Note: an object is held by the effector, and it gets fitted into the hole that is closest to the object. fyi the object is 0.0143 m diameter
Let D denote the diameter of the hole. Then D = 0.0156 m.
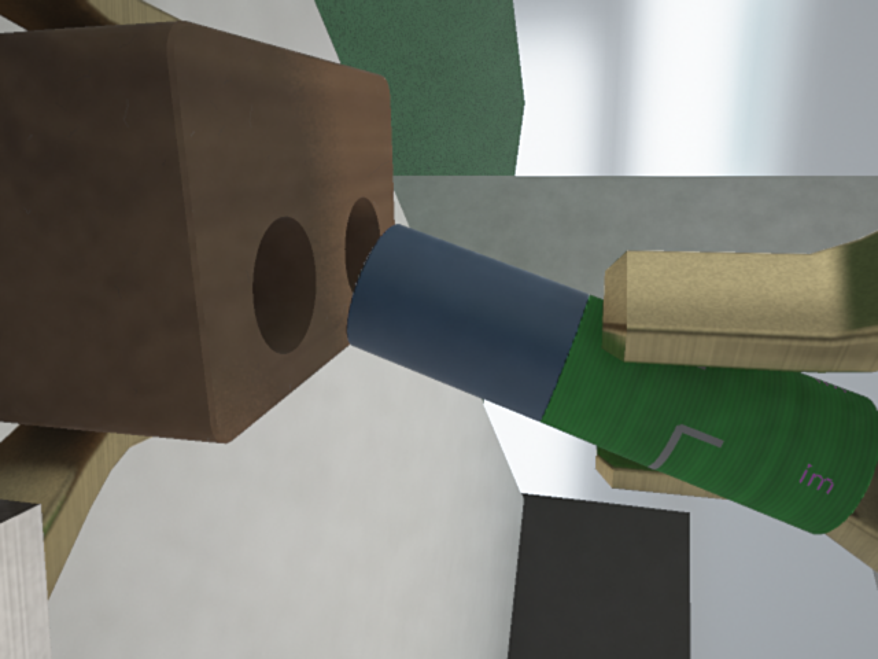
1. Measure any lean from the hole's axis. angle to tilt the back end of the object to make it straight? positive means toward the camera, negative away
+2°

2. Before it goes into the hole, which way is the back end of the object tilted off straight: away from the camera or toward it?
The back end is tilted 2° away from the camera.

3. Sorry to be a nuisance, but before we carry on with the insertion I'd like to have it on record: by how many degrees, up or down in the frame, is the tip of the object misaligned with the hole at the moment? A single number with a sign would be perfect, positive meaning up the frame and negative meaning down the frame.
+19°

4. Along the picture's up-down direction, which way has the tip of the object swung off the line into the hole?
Upward
